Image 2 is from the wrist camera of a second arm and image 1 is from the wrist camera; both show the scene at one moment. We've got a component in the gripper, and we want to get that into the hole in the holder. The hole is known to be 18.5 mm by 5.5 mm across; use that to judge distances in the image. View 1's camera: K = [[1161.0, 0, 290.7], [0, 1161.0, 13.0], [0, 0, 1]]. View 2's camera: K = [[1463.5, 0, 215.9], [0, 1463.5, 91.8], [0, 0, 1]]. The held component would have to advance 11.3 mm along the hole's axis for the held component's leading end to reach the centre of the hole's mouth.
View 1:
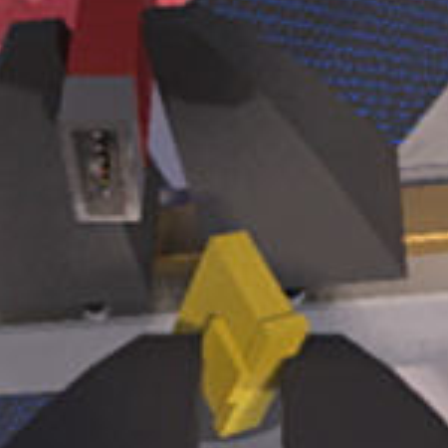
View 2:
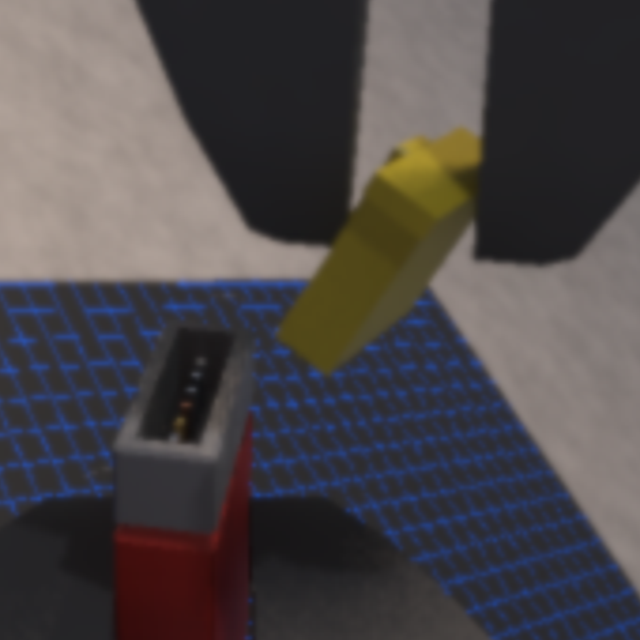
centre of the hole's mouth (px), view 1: (100, 174)
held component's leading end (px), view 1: (206, 280)
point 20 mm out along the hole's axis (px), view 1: (82, 313)
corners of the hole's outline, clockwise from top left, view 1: (70, 129), (115, 129), (127, 216), (86, 216)
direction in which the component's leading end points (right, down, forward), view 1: [-0.47, -0.63, 0.62]
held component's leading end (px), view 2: (345, 323)
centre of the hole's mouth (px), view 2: (188, 382)
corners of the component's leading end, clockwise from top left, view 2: (272, 336), (362, 275), (409, 312), (324, 379)
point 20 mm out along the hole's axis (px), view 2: (190, 174)
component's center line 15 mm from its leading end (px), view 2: (445, 177)
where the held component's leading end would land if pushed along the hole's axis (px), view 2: (339, 444)
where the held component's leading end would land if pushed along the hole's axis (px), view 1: (210, 206)
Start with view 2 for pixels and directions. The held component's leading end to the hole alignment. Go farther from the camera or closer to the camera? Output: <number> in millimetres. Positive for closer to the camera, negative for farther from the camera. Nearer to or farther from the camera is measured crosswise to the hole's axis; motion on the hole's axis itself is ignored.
-9
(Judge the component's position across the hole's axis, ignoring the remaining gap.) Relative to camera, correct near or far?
Far
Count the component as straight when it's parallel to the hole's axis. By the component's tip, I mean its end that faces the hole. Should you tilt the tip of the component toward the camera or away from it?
toward
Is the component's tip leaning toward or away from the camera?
It's leaning away from the camera.
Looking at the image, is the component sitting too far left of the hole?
No
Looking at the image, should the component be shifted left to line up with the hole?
Yes
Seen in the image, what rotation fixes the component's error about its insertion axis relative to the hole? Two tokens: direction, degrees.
anticlockwise 20
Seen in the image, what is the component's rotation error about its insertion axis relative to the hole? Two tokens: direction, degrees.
clockwise 20
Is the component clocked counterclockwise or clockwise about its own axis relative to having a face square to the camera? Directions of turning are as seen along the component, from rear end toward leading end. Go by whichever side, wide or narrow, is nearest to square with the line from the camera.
clockwise
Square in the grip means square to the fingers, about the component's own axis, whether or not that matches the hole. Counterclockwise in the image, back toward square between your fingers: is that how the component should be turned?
Yes
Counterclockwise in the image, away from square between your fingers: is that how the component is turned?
No
